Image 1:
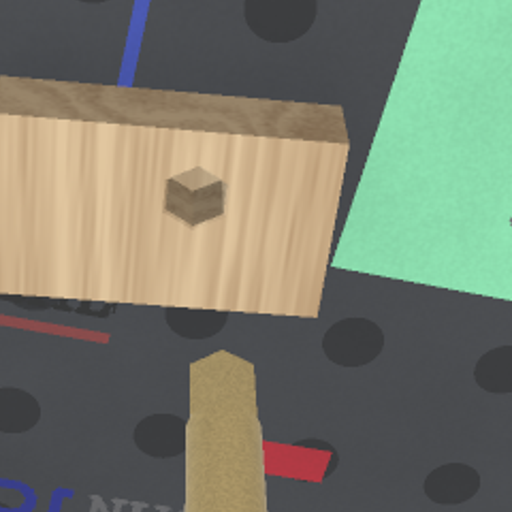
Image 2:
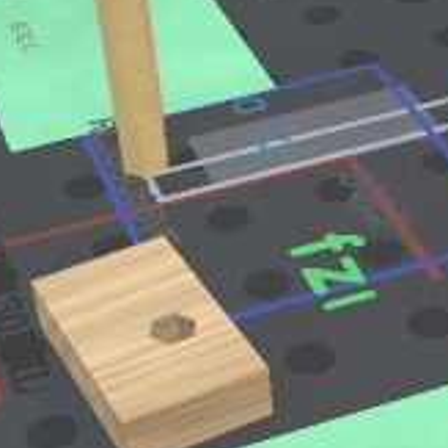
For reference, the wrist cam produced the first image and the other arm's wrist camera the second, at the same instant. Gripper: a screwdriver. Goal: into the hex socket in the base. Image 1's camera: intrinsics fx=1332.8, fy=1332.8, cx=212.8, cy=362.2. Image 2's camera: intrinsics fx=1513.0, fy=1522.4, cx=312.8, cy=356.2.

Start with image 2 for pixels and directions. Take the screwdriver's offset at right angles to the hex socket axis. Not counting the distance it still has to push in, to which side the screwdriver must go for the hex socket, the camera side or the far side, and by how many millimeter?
To the far side, 3.1 mm.
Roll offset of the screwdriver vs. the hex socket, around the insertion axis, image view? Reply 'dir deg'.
ccw 5
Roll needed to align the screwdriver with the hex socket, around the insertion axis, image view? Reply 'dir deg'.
cw 5
